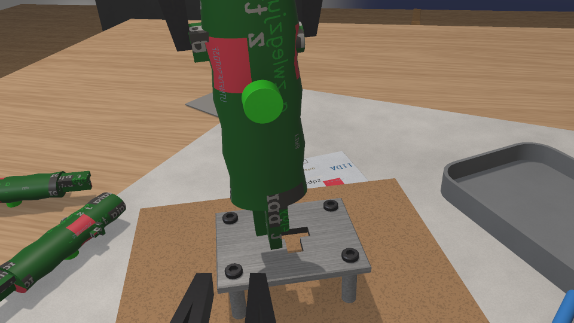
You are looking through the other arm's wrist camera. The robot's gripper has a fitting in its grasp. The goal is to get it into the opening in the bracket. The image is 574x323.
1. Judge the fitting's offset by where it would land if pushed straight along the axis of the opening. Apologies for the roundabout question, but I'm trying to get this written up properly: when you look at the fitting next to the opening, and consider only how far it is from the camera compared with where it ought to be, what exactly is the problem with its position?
It's too close to the camera

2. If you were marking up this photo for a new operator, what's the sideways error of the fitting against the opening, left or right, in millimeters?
Left, 6.2 mm

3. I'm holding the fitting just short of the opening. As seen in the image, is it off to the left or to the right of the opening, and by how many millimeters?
To the left, 6.2 mm

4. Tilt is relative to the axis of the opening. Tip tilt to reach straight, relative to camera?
5° toward the camera.

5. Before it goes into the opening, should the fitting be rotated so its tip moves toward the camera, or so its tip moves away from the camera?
It should be rotated so its tip moves toward the camera.
